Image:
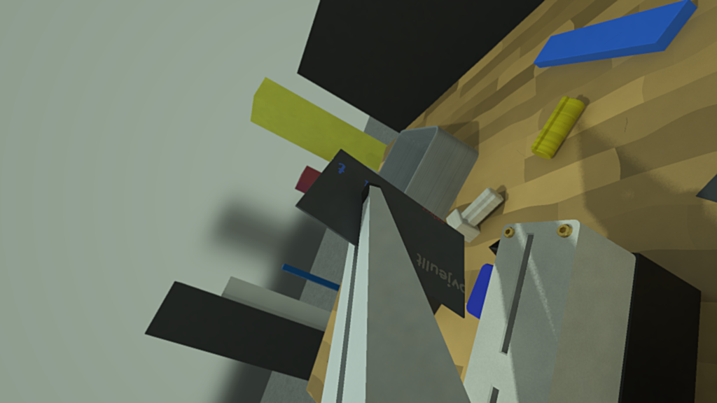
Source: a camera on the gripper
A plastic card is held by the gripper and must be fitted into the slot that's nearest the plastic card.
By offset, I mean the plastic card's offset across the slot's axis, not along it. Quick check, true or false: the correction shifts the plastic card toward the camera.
True
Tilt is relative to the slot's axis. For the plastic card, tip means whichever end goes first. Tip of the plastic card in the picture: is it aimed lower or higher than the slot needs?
lower
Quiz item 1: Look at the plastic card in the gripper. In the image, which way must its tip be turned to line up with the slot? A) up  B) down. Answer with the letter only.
A
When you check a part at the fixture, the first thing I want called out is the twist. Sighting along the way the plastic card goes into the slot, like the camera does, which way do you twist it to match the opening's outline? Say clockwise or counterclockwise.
clockwise
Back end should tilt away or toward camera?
toward
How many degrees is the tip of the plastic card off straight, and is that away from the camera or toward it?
8.5°, toward the camera
